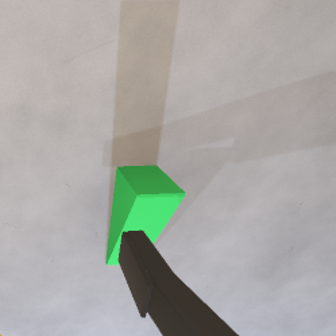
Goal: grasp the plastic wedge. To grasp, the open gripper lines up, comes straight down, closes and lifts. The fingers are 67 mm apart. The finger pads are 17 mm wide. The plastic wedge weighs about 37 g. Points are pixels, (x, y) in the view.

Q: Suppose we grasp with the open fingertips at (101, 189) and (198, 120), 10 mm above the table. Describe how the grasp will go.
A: A finger catches its edge, and pushes it aside.
